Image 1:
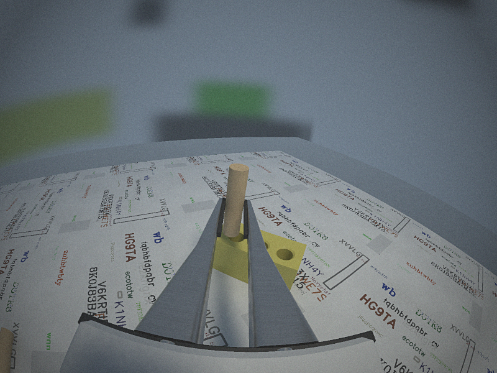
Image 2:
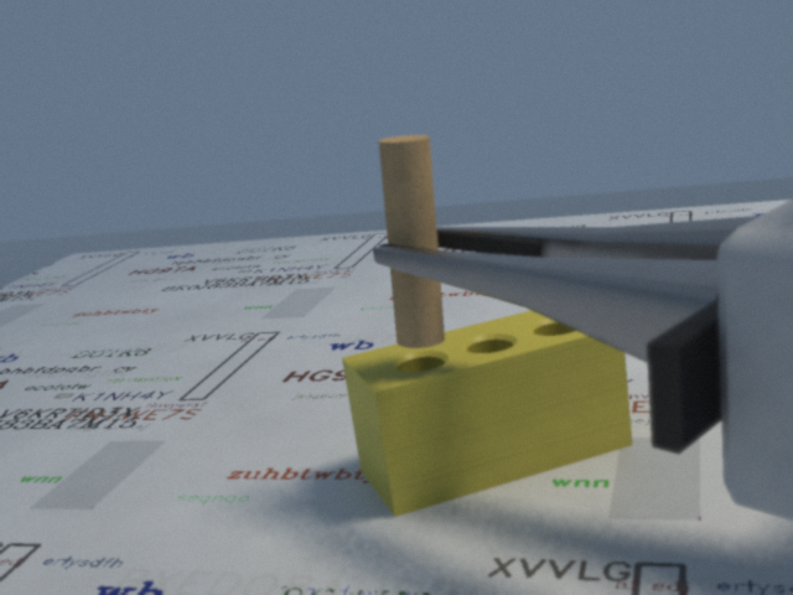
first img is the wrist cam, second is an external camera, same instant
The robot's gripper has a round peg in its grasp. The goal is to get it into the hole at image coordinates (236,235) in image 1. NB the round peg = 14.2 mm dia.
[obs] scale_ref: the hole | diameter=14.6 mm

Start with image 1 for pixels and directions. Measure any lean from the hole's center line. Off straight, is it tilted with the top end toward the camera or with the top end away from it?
Top toward
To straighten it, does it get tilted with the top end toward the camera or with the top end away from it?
Top away
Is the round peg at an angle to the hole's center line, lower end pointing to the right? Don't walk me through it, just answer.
No
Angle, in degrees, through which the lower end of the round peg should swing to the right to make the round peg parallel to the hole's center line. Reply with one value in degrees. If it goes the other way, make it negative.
3
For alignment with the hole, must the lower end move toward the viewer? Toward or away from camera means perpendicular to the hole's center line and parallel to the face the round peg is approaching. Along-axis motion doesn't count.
No
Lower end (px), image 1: (231, 231)
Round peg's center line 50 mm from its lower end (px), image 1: (237, 178)
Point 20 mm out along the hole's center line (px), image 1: (238, 217)
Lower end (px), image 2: (420, 340)
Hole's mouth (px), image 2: (420, 361)
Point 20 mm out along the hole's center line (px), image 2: (411, 298)
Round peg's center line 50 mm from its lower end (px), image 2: (406, 170)
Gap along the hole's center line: 9.6 mm
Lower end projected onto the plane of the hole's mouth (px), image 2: (425, 370)
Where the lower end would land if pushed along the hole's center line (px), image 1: (230, 240)
